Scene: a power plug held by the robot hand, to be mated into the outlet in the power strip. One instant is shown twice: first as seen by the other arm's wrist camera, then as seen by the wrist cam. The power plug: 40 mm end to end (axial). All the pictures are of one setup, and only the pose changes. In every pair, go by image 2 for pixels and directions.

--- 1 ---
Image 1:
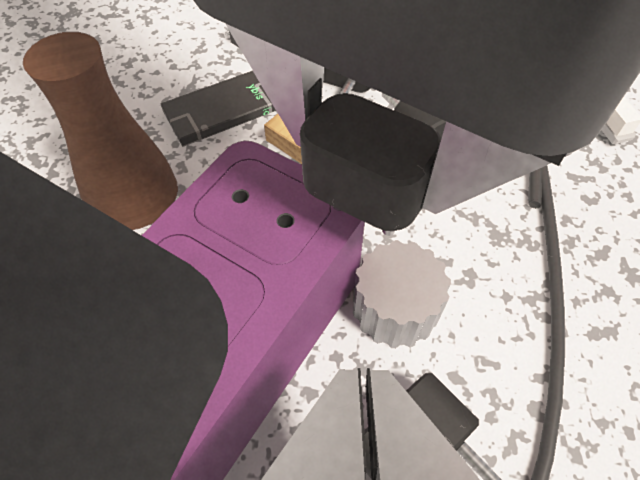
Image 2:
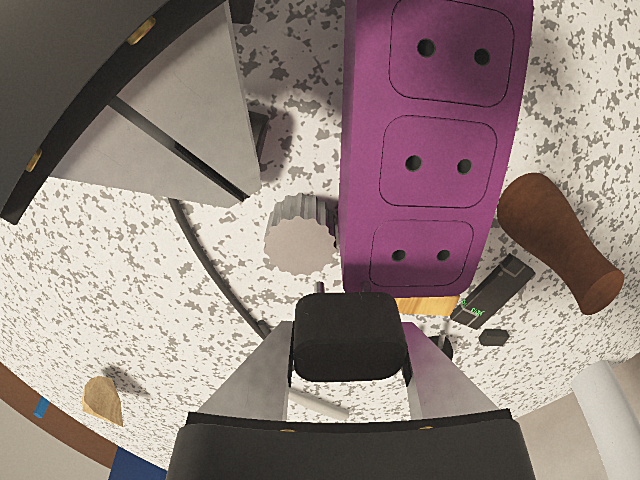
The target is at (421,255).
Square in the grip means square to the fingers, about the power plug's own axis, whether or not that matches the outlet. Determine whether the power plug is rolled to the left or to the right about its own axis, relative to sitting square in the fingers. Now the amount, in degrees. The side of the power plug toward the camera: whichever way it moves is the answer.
0.0 degrees
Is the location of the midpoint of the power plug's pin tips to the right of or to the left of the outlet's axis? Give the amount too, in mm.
left, 34.0 mm
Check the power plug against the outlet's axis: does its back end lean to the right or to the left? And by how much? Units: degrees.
right, 1.1 degrees
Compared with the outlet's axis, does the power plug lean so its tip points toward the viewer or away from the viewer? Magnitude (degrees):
toward, 0.3 degrees

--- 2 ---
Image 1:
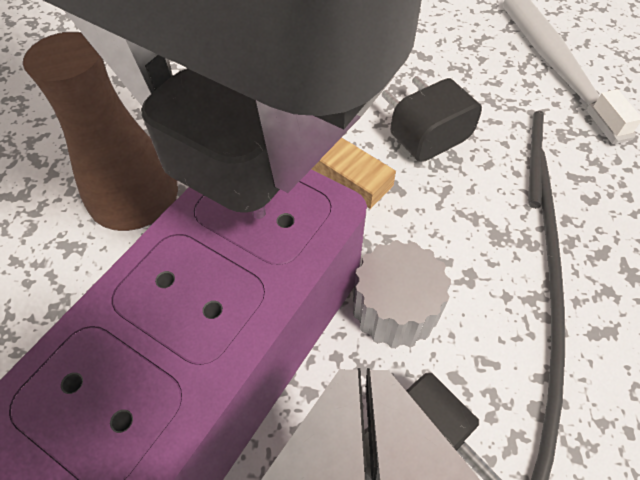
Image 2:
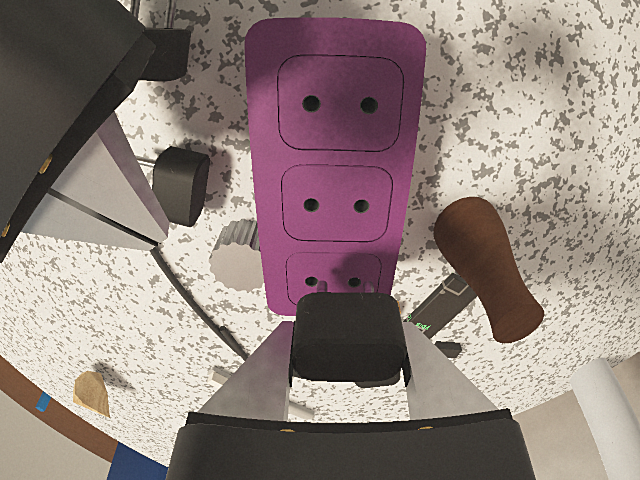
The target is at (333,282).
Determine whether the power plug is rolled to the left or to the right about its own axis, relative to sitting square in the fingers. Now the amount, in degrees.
0.0 degrees
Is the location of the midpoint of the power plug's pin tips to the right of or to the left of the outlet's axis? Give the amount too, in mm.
right, 5.1 mm
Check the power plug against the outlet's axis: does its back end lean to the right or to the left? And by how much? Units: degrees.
0.0 degrees
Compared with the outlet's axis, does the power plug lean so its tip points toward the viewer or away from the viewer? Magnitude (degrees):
0.0 degrees

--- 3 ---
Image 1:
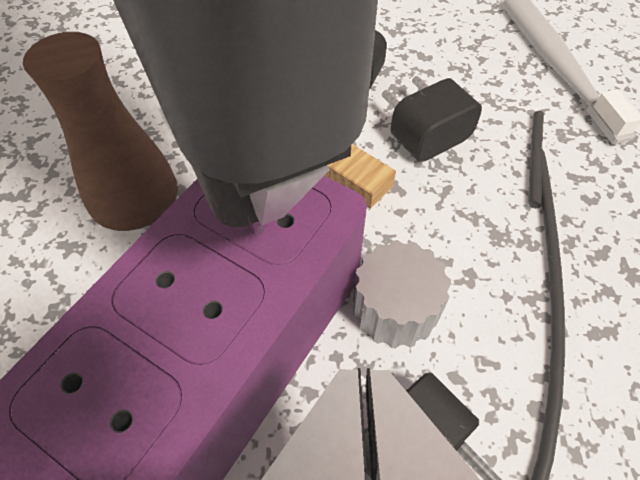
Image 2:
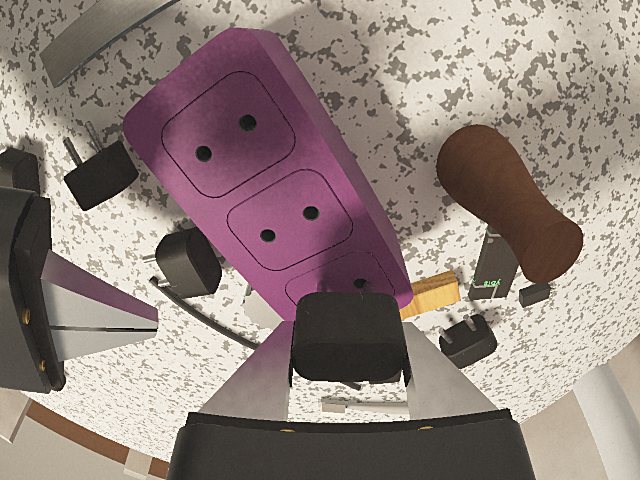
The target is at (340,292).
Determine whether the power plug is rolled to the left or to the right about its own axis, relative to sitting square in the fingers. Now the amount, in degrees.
0.0 degrees
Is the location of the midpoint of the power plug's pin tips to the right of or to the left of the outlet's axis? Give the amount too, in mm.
right, 2.2 mm
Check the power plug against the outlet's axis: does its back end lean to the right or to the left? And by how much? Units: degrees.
0.0 degrees
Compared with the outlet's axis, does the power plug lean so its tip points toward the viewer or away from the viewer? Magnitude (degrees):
0.0 degrees
